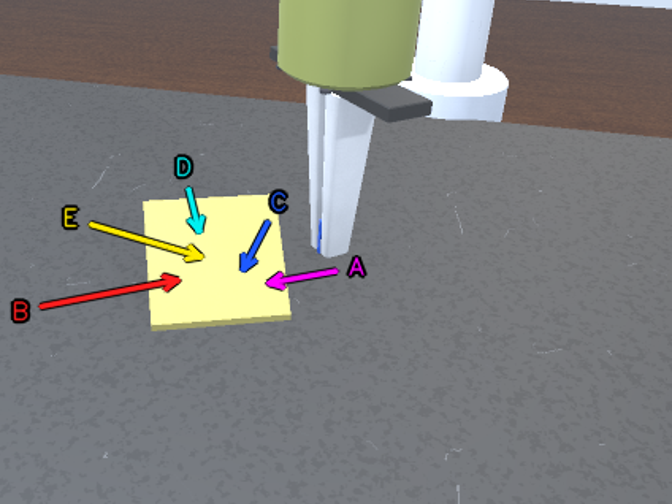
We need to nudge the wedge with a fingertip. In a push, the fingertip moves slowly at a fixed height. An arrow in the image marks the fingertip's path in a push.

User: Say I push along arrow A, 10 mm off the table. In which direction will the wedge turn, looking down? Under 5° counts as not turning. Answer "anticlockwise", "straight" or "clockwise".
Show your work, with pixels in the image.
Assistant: The push goes from (335, 271) to (269, 283).
In the image, it goes mostly left.
The center of mass is at (214, 263). Projected to the push's height, it's at (214, 269).
The push's line passes below the center of mass.
Pushing left, below the center of mass, turns it clockwise.
Answer: clockwise
